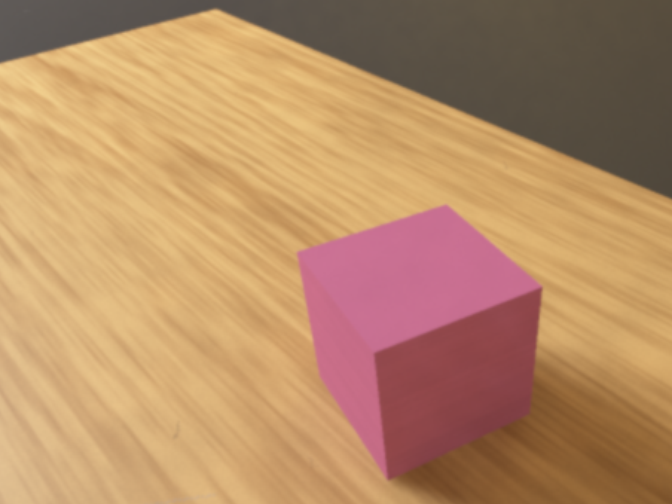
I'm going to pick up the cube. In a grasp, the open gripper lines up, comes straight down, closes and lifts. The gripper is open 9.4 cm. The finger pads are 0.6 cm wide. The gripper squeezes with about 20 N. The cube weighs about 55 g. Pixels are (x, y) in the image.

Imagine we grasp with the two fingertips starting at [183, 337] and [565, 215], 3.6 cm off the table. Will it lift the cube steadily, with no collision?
Yes
